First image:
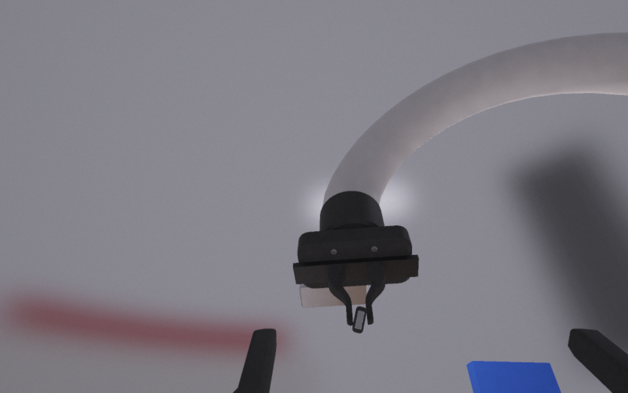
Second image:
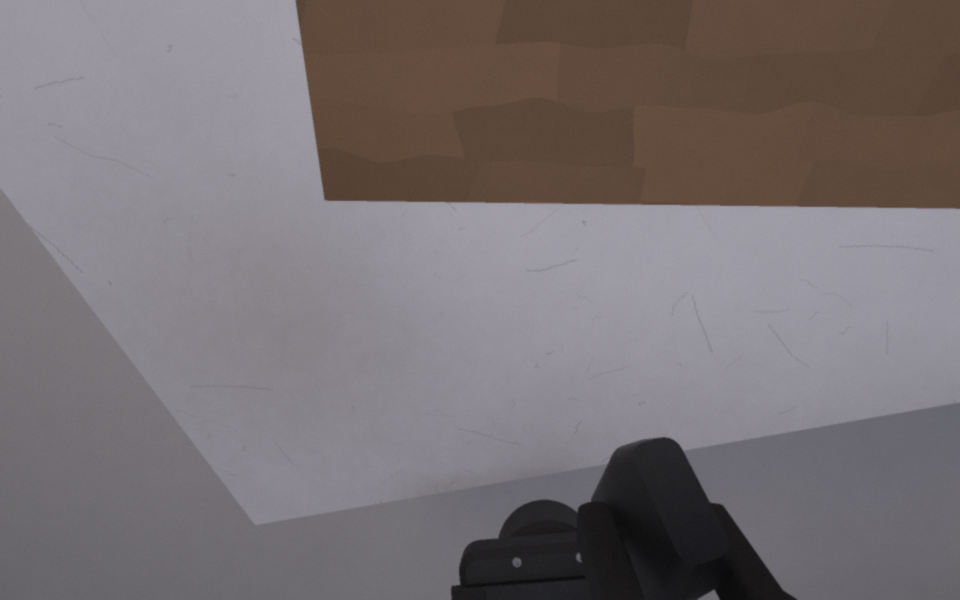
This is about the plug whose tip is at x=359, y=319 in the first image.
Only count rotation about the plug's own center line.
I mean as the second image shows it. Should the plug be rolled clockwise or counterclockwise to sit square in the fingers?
clockwise
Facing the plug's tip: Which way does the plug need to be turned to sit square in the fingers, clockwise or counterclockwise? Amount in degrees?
counterclockwise, 17°
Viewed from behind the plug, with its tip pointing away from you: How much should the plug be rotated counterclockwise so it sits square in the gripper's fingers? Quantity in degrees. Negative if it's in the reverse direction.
-17
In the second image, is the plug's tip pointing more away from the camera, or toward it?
away
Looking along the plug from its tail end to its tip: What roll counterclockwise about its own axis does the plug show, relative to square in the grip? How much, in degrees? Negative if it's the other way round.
17
